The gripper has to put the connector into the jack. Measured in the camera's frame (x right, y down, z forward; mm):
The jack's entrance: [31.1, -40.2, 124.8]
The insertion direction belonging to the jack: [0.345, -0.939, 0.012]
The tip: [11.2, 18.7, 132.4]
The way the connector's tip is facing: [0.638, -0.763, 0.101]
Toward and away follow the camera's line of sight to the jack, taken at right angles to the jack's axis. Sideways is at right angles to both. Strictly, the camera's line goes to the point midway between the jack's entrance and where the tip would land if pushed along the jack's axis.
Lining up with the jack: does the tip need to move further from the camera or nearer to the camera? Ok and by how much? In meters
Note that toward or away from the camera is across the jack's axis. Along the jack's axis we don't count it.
nearer, 0.0085 m
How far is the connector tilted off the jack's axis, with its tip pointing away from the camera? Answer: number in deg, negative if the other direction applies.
8
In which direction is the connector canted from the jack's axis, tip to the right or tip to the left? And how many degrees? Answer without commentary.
right, 19 deg
